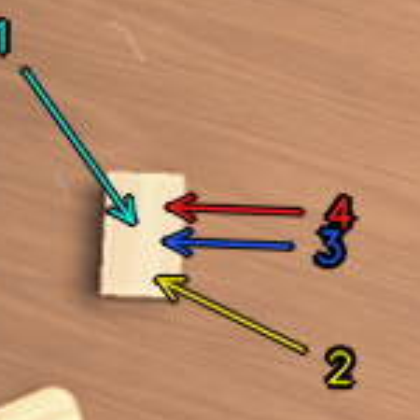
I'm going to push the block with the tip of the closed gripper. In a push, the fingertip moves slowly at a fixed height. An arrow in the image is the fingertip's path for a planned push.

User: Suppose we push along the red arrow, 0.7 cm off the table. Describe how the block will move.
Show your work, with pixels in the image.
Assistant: The push goes from (300, 212) to (170, 207).
In the image, it goes mostly left.
The center of mass is at (145, 238).
The push's line passes above the center of mass.
Pushing left, above the center of mass, turns it counterclockwise.
Answer: It slides, and turns counterclockwise by about 35° (seen from above).
